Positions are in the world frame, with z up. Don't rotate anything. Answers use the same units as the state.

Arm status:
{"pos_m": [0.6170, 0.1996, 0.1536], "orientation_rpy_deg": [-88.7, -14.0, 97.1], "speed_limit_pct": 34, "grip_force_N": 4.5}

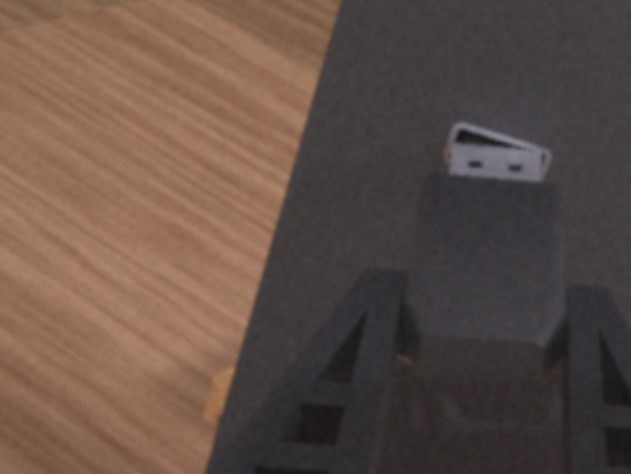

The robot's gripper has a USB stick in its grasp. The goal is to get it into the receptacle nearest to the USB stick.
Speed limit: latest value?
34%
